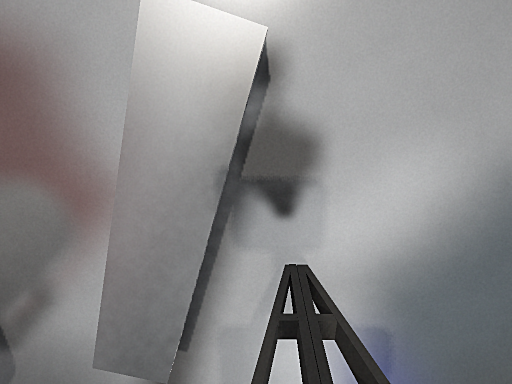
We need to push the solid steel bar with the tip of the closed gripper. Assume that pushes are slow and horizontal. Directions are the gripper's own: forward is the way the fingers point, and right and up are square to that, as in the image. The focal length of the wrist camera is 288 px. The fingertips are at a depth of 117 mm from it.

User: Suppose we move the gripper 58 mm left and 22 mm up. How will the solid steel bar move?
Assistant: It slides, and turns counterclockwise by about 20° (seen from above).

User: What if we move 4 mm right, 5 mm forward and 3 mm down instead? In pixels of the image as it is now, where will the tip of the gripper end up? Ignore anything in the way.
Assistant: (302, 269)

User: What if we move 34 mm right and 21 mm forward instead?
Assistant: (361, 242)

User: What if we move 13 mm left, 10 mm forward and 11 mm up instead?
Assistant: (263, 233)

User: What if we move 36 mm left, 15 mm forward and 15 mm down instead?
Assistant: (215, 276)
